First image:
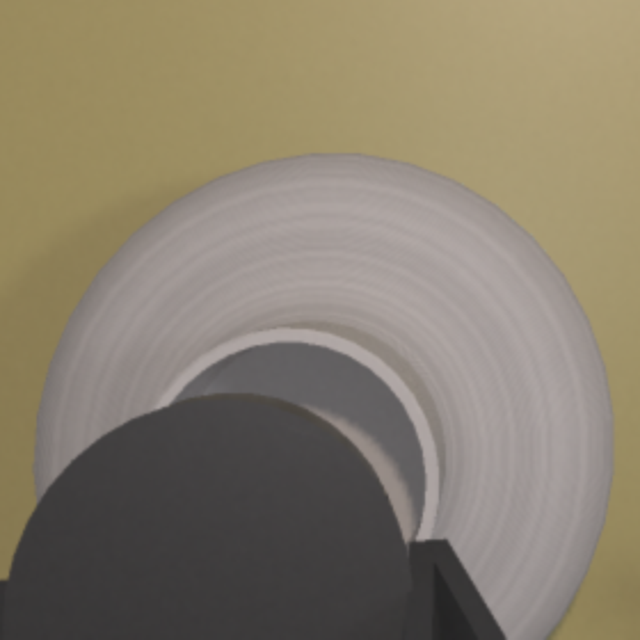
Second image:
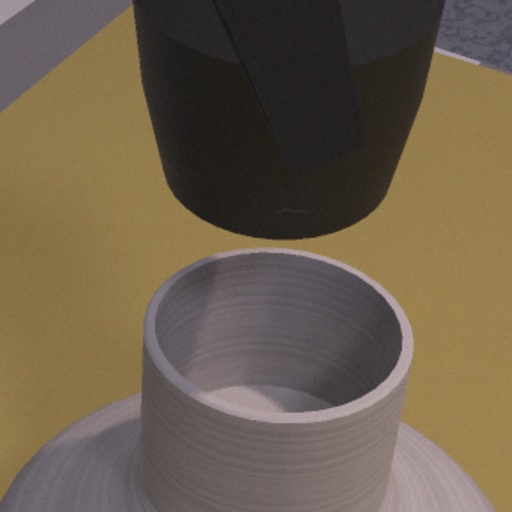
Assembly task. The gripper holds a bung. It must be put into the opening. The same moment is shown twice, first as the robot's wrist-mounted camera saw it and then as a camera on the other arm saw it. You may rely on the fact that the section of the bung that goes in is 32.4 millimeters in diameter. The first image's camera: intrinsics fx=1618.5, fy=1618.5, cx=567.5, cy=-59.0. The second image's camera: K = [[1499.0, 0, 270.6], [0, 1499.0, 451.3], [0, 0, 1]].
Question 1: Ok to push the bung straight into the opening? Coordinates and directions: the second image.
No. Tilt the bung's back end 4° further from the camera, pivoting on its leading end. Shift the bung 2.3 mm to the right. Then guide it straight in.
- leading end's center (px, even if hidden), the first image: (239, 542)
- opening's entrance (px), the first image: (283, 488)
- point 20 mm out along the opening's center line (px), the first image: (258, 513)
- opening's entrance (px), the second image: (279, 327)
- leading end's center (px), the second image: (277, 165)
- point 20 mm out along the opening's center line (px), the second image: (292, 202)
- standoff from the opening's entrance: 24.9 mm
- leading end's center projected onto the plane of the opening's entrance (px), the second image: (262, 324)
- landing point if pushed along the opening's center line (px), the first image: (273, 506)
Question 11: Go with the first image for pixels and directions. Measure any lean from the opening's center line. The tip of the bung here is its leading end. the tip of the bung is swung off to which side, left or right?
left
